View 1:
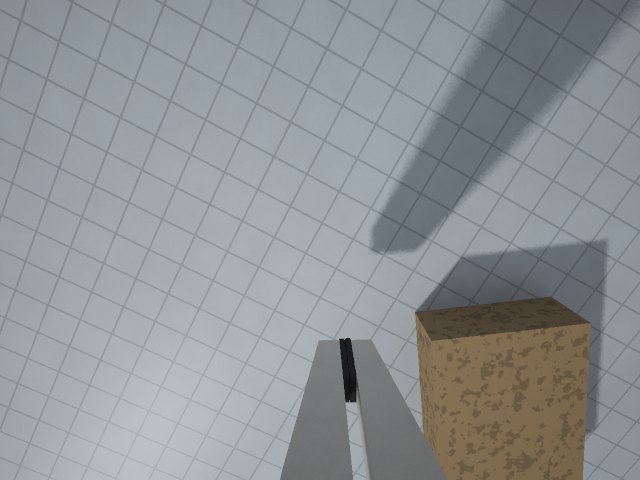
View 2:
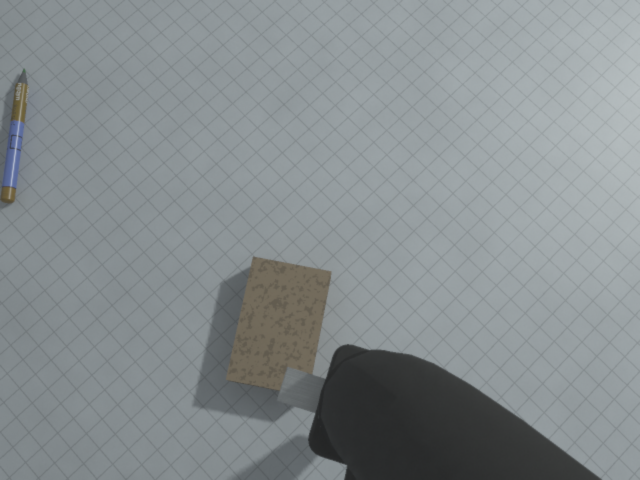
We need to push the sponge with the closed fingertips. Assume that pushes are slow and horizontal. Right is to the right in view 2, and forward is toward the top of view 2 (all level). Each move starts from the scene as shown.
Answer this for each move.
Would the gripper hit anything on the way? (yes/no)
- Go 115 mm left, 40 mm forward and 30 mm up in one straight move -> no
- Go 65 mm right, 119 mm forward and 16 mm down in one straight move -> no
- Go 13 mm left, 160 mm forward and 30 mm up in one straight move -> no
